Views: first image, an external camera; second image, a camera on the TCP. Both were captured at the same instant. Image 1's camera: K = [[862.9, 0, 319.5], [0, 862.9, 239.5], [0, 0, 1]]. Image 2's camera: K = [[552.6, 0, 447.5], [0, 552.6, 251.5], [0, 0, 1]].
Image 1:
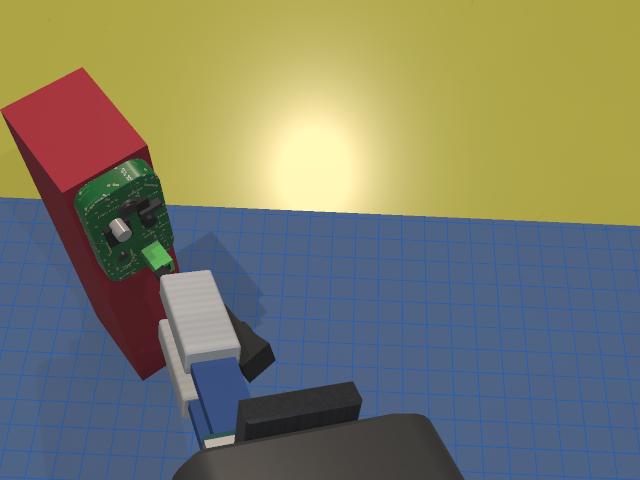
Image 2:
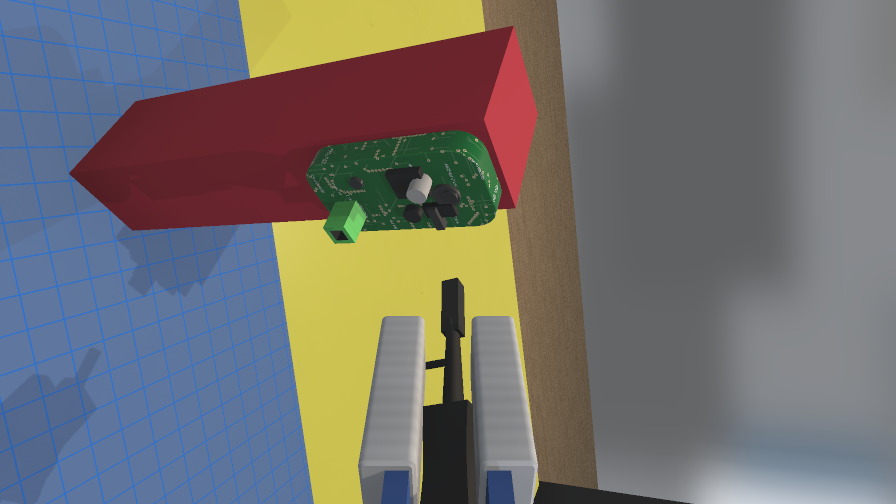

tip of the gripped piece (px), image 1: (159,272)
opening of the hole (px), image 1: (165,269)
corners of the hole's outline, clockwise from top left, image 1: (159,269), (169,263), (171,269), (161,275)
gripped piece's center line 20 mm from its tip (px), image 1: (198,307)
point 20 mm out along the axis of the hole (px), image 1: (195,308)
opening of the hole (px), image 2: (339,235)
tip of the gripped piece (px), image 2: (452,283)
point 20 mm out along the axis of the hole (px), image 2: (312,292)
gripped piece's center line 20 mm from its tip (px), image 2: (453,370)
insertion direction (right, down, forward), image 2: [0.24, -0.78, 0.58]
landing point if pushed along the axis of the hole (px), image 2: (477,199)
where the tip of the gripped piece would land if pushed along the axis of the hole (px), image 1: (117,217)
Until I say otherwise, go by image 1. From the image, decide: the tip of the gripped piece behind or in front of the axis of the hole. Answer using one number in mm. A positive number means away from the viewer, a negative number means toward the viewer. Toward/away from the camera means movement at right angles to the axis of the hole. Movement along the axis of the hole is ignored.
-47.3
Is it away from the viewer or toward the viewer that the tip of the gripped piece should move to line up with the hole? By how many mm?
47.3 mm away
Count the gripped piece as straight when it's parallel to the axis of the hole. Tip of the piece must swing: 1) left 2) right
2
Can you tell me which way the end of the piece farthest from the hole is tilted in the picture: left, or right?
Right
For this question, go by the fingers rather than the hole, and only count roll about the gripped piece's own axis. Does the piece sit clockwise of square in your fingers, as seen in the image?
No
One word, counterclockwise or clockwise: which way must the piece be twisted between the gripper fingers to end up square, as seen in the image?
clockwise
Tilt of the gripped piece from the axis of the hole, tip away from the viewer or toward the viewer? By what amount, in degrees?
12 degrees away
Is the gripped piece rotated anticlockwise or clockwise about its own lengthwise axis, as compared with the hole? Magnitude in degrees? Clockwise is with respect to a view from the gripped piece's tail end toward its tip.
2 degrees anticlockwise
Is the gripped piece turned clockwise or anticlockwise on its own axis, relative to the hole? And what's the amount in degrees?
2 degrees anticlockwise
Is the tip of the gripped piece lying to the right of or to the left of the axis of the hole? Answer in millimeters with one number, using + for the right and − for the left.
-2.1
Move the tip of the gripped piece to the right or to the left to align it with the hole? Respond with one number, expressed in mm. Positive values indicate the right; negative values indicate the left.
2.1
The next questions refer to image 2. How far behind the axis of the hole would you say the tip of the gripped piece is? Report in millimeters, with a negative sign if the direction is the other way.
-36.4
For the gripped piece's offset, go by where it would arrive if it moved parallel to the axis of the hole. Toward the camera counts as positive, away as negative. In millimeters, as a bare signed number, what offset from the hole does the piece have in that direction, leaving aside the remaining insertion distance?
36.4
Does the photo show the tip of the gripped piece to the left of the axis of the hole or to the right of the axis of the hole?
right
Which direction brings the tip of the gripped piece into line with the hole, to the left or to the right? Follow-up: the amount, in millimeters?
30.2 mm left
